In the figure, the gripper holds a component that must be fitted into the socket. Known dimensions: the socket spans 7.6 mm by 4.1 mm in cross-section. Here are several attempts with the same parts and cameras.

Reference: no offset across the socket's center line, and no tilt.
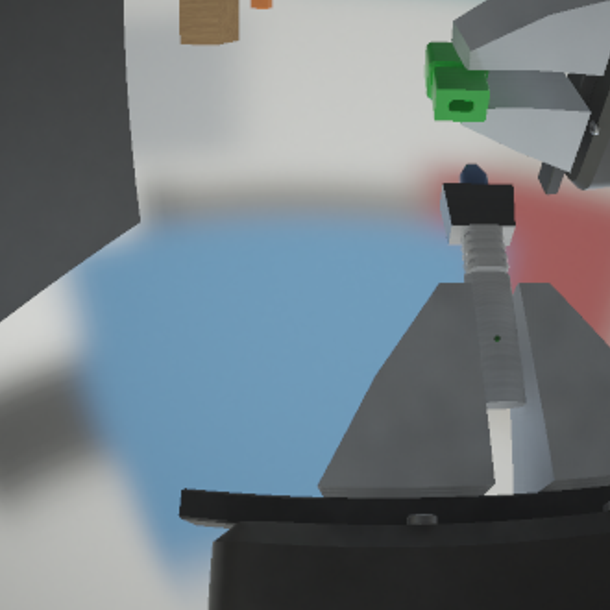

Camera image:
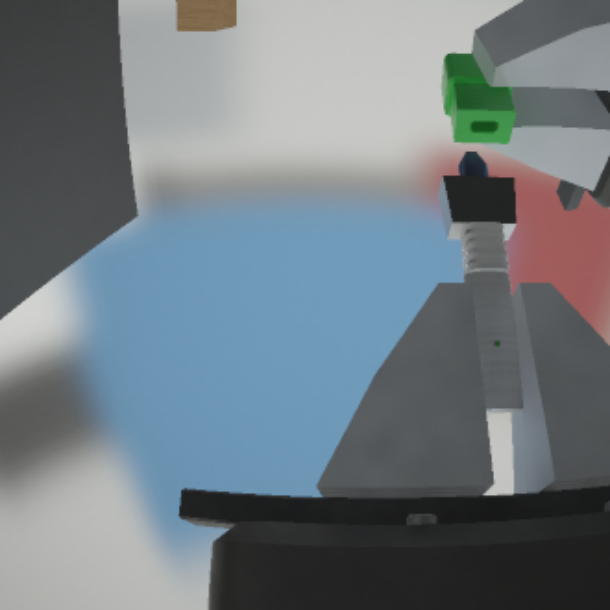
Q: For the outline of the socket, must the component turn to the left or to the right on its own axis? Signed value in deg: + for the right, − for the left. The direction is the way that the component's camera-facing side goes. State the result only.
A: -3

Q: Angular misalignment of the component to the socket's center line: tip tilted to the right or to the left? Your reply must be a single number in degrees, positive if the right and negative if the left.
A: 1

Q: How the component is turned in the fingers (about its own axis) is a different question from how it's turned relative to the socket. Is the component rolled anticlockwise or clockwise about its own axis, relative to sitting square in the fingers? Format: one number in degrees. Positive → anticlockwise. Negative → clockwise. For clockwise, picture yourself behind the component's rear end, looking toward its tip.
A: -3
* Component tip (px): x=471, y=153

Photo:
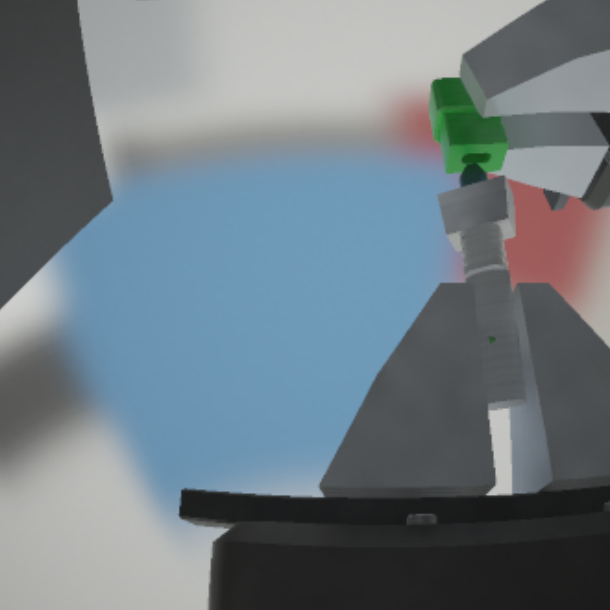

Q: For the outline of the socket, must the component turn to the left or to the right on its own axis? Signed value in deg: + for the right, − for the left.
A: 25

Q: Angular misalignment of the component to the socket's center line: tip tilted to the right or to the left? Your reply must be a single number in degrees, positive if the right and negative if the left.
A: 3

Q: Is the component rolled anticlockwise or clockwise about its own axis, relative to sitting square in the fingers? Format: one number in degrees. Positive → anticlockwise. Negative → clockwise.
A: 25
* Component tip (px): x=471, y=165

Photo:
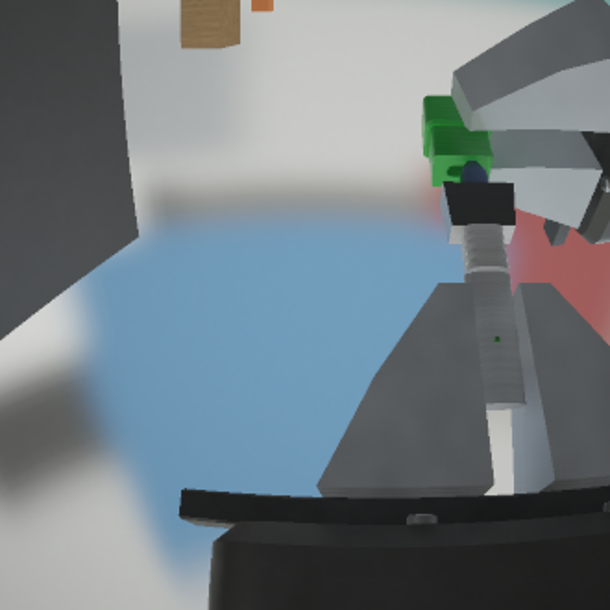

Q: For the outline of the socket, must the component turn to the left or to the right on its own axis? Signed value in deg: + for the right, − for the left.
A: 0

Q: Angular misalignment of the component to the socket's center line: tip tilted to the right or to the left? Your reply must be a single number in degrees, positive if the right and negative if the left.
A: 0

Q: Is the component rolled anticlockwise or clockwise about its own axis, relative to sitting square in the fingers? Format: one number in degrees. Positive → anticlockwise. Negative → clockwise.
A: 0
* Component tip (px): x=471, y=163
